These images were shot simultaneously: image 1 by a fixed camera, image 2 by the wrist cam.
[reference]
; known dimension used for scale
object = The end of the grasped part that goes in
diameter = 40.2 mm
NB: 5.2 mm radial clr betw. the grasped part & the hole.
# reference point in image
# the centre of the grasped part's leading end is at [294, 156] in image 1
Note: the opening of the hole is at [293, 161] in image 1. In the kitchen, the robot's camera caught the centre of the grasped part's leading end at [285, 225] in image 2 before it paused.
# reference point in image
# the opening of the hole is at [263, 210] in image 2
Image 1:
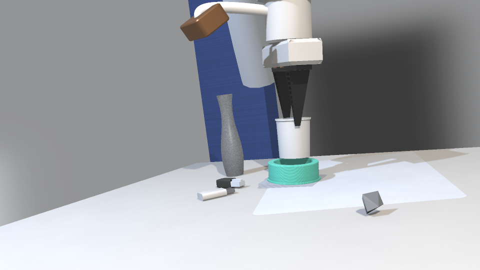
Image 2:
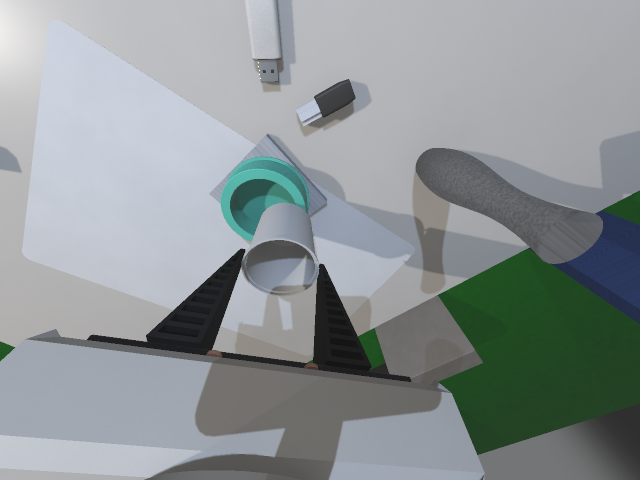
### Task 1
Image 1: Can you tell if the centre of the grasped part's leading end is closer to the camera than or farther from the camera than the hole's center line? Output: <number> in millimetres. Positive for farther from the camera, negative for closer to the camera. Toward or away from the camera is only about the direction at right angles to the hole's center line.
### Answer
20.0

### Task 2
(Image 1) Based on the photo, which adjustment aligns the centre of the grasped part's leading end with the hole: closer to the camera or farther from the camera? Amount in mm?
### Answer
Closer, 20.0 mm

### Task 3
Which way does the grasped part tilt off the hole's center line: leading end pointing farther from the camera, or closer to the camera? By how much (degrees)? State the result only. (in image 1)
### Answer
Closer, 3 degrees

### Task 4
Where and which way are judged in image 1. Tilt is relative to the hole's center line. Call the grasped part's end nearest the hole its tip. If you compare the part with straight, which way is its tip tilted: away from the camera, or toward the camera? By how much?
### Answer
Toward the camera, 3 degrees
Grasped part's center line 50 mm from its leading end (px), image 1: [292, 119]
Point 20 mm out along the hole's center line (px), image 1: [292, 145]
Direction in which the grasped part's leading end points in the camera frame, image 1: [0.05, 1.00, 0.07]
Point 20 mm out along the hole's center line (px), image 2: [258, 224]
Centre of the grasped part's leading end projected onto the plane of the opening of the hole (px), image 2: [286, 224]
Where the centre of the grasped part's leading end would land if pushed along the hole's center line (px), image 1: [294, 158]
